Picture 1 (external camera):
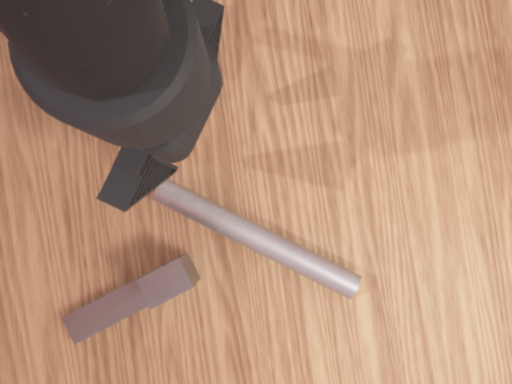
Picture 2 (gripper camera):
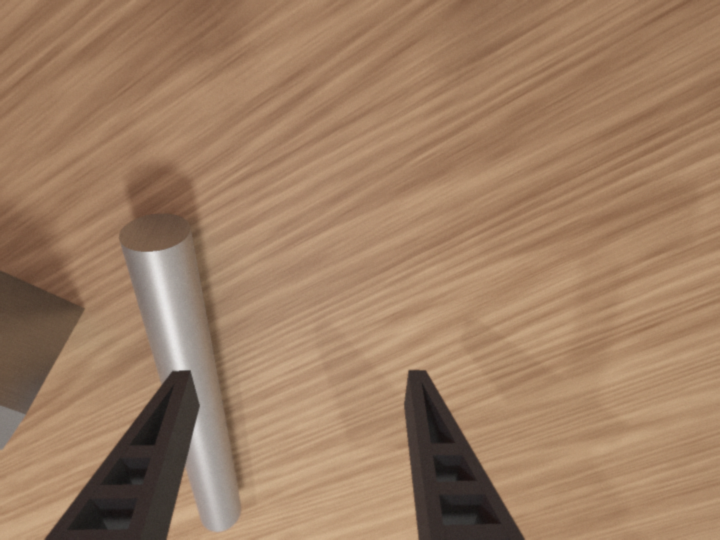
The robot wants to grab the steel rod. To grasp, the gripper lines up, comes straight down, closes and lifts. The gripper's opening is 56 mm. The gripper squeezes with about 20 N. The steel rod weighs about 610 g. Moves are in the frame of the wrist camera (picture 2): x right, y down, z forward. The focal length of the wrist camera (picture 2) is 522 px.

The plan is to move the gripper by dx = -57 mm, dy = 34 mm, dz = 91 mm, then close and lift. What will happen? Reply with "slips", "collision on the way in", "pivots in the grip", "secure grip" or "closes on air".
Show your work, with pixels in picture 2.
Open fingertips: (130, 419) and (258, 418)
Their height above the table: 18 mm
Way in: clear.
The fingers overlap it by 5 mm from their tips.
They meet a corner or a slope.
That's too steep for friction to hold.
Answer: slips

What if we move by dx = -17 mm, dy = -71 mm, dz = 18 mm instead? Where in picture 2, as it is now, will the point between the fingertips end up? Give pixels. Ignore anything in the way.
(250, 139)

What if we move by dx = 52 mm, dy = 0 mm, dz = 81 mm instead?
(446, 344)
